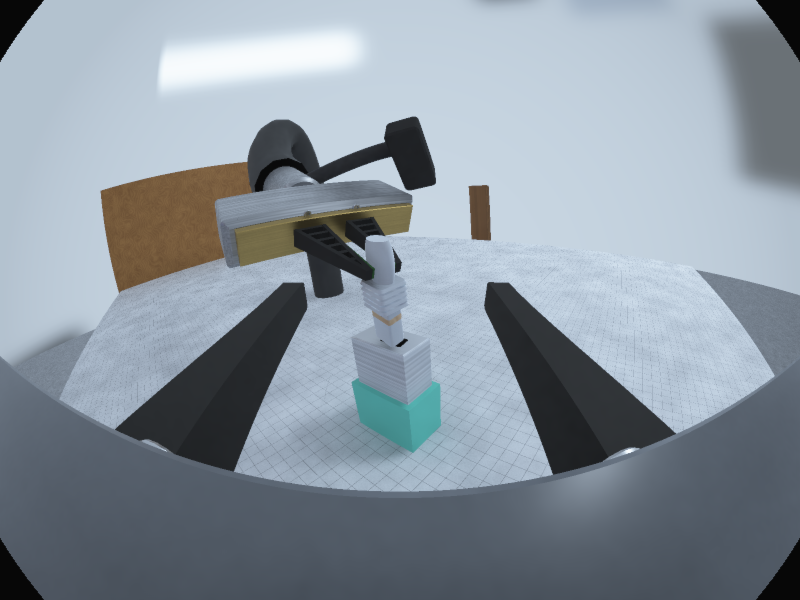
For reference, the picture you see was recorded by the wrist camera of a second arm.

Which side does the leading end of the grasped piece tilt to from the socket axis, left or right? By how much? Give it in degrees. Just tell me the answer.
Right, 1°
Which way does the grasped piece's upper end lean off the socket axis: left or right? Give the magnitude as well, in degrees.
Left, 1°
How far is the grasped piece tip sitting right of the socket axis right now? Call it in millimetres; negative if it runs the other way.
-2
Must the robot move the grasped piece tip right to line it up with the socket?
Yes
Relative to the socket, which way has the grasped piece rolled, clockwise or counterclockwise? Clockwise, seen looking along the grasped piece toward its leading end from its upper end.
Clockwise
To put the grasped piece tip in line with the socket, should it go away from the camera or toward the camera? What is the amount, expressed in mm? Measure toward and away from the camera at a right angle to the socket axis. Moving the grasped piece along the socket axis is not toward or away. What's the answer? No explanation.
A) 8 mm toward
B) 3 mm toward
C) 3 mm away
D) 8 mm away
D
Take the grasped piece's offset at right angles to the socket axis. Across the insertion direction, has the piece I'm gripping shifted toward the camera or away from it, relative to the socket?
It has shifted toward the camera.
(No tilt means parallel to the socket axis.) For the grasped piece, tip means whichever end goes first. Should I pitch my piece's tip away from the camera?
No.
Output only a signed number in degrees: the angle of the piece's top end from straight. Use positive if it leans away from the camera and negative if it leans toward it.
-10
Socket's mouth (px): (394, 340)
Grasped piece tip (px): (390, 338)
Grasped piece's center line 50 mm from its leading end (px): (379, 257)
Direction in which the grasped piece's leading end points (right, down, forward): [0.09, 0.87, 0.49]
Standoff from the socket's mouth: 6 mm
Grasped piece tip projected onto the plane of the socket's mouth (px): (391, 346)
